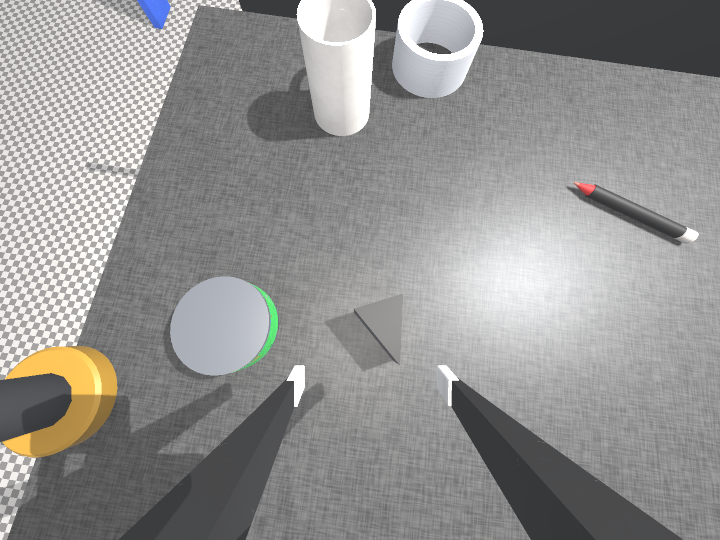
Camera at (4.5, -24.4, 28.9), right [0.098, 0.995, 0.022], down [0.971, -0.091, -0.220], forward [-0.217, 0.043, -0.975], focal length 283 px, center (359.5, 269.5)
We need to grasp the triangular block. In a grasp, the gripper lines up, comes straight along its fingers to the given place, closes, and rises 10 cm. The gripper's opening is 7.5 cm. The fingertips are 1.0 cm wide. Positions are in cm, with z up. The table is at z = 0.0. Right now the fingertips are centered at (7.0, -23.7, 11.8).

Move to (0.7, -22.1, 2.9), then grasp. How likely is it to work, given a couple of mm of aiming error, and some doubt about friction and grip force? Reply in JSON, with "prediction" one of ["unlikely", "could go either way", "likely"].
{"prediction": "could go either way"}

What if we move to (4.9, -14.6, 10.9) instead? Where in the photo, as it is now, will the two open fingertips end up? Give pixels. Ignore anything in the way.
(450, 324) and (567, 324)

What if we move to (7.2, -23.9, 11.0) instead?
(304, 379) and (429, 379)
